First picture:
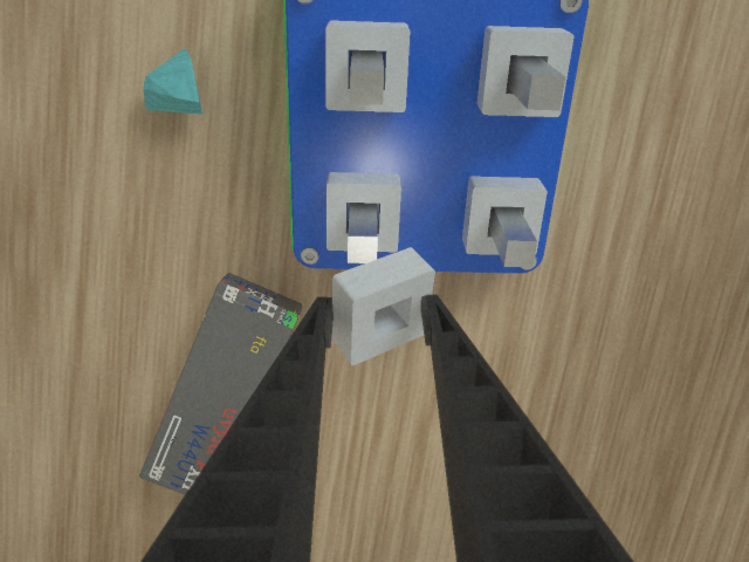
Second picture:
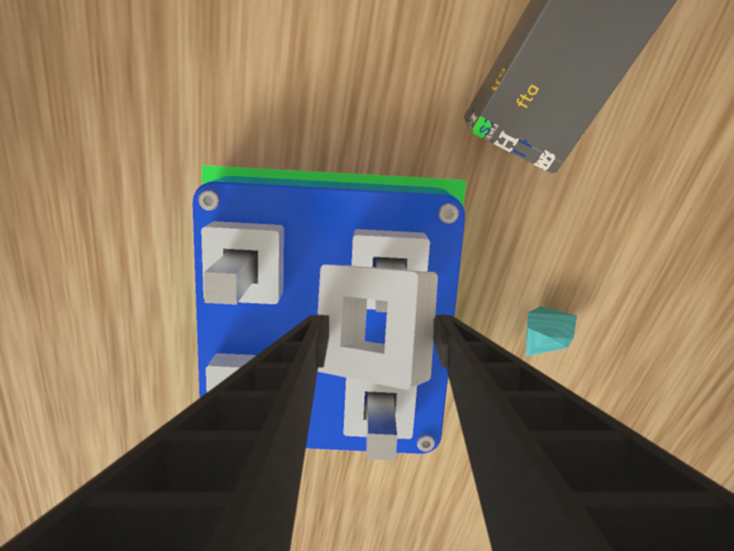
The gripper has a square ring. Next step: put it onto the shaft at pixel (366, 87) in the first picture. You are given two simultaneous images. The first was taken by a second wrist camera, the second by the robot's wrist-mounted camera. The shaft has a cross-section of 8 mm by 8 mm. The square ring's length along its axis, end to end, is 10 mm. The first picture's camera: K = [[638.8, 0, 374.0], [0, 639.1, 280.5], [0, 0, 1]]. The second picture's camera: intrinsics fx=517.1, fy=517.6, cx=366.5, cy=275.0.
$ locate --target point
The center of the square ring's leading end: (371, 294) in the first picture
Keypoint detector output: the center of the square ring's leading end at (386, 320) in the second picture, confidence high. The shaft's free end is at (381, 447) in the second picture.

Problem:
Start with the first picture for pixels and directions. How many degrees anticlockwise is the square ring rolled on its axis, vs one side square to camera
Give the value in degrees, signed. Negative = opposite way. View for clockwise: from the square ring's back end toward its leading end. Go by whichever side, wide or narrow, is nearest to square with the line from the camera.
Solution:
-30
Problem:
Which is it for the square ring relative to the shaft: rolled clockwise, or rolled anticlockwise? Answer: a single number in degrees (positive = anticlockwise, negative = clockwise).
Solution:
3
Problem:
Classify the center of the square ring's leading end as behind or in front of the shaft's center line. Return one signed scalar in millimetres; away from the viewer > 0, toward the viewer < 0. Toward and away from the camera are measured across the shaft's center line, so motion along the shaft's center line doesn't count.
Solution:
44.7
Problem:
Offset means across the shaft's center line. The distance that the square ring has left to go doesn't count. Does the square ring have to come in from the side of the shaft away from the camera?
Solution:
Yes
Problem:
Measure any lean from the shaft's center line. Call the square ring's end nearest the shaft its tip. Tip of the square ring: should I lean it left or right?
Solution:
Right.
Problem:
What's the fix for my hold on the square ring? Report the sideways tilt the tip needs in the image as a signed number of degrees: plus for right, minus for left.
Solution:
31°
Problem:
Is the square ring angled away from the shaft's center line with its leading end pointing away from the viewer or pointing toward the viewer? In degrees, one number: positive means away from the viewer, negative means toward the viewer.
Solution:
-15
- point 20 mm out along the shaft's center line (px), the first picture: (366, 108)
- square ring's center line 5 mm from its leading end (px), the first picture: (382, 306)
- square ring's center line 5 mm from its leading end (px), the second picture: (374, 322)
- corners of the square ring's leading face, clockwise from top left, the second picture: (346, 265), (438, 272), (431, 381), (340, 363)
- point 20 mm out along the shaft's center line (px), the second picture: (384, 497)
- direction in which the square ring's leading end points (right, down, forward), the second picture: [0.51, 0.00, 0.86]
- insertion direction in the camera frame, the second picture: [0.00, -0.27, 0.96]
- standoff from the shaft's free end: 20.8 mm
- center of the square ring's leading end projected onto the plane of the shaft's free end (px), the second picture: (383, 290)
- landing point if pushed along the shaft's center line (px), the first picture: (371, 255)
